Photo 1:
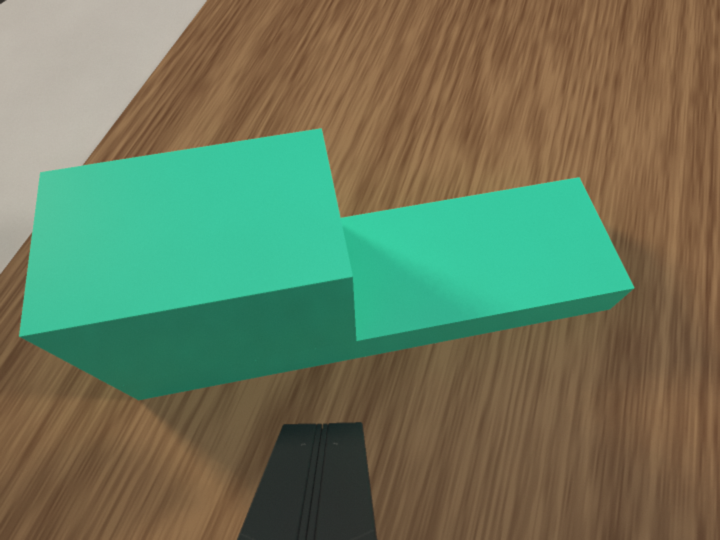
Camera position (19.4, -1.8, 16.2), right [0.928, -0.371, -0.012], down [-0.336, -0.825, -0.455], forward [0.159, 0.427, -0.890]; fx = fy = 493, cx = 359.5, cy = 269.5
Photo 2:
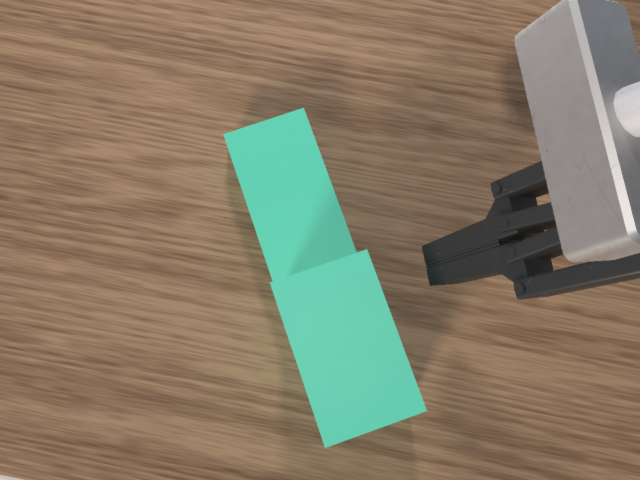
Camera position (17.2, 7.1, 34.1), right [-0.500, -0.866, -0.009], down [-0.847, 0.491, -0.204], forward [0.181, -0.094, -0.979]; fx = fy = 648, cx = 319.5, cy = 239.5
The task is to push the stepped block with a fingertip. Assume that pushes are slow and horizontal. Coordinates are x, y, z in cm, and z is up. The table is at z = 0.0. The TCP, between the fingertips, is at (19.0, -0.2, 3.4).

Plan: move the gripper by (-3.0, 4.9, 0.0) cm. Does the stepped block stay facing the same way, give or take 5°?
No

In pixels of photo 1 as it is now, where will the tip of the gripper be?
(161, 327)

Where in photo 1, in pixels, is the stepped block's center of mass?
(295, 274)

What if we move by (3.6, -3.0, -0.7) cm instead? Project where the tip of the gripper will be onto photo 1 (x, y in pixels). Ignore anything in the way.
(510, 526)

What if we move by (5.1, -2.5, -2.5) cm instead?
(531, 486)

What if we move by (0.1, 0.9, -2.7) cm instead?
(322, 438)

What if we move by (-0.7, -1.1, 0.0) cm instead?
(312, 521)

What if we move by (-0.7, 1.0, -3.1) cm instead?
(298, 450)

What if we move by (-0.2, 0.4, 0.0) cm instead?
(312, 448)
